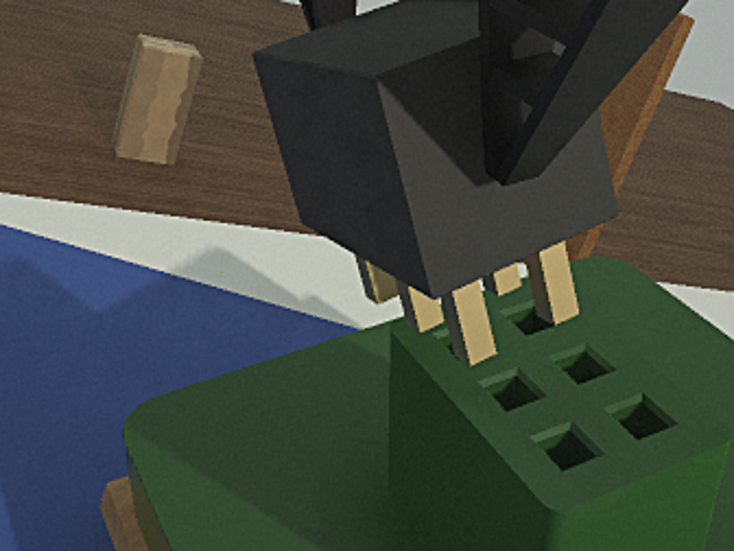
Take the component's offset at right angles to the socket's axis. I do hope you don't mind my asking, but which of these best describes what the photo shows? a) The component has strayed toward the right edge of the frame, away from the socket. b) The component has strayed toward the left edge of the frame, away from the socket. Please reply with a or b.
b

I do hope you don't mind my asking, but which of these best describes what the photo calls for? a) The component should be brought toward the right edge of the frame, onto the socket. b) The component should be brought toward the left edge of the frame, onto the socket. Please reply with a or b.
a

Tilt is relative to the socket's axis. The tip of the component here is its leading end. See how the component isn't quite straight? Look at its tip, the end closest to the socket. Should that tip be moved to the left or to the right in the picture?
Left

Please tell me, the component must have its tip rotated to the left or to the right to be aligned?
To the left.

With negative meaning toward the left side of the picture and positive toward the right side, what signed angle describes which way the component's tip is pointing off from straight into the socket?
+16°

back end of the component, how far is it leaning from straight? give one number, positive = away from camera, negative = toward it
+9°

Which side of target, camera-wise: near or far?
Near.

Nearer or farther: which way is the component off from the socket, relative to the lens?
Nearer
